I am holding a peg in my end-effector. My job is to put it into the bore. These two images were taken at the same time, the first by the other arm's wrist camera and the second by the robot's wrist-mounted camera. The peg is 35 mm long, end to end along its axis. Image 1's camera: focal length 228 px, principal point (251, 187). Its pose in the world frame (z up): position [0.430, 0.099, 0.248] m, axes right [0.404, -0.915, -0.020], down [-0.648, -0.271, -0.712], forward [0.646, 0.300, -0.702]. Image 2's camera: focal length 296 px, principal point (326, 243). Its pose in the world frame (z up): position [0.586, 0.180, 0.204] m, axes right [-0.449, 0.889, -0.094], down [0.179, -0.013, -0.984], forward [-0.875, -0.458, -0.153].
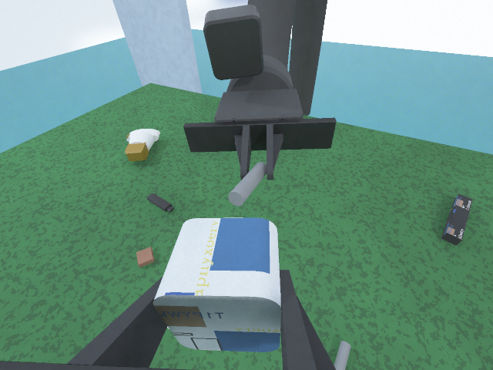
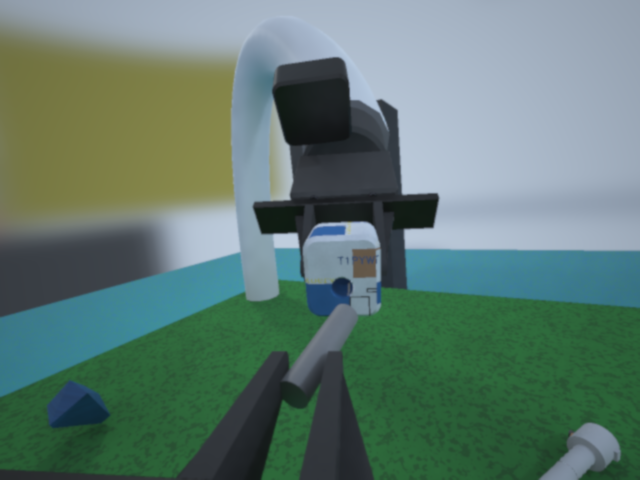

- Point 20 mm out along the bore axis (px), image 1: (239, 219)
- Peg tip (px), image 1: (235, 199)
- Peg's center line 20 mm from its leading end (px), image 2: (320, 353)
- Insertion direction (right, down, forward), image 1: [-0.05, 0.62, -0.78]
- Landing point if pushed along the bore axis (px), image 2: (347, 280)
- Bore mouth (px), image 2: (342, 287)
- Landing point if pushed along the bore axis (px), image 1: (227, 249)
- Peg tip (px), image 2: (346, 314)
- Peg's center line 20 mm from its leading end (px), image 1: (251, 180)
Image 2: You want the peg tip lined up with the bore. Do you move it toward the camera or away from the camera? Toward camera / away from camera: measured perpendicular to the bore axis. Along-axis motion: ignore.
Away
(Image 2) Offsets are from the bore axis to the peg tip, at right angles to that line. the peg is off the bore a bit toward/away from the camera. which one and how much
toward, 4.0 mm
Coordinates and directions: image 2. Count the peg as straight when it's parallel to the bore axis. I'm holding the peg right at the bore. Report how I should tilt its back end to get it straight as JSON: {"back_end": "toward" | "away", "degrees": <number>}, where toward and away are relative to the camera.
{"back_end": "toward", "degrees": 8}
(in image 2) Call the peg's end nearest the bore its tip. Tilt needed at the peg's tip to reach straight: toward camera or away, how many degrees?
Away, 8°
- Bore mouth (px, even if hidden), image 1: (235, 255)
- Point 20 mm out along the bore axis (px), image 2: (340, 309)
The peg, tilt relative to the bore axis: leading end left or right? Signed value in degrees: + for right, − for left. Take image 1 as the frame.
-22
